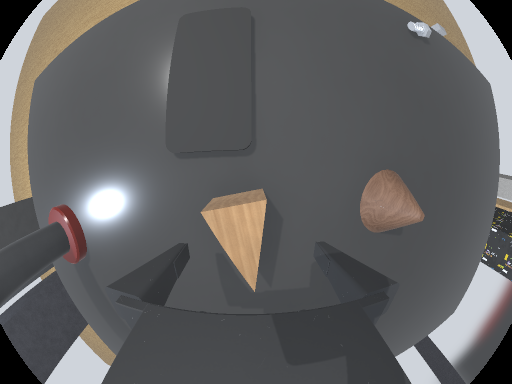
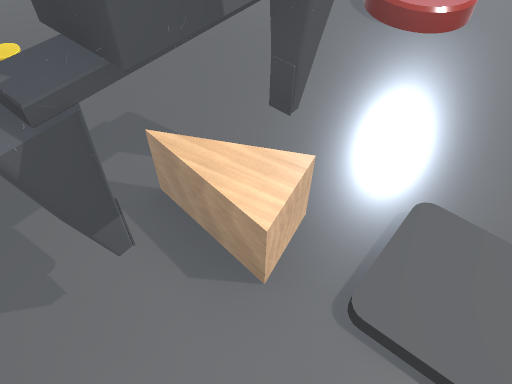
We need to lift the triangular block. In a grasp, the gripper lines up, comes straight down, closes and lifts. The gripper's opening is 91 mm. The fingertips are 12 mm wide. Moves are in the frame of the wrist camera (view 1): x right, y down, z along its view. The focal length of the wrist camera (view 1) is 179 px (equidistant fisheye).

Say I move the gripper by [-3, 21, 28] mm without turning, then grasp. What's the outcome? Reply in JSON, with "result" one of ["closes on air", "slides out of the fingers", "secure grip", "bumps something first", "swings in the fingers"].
{"result": "secure grip"}

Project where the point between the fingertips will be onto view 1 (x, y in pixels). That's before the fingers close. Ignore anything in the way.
[248, 264]

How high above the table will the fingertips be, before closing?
21 mm

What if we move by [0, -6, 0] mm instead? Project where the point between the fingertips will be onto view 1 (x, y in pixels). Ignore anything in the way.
[251, 244]
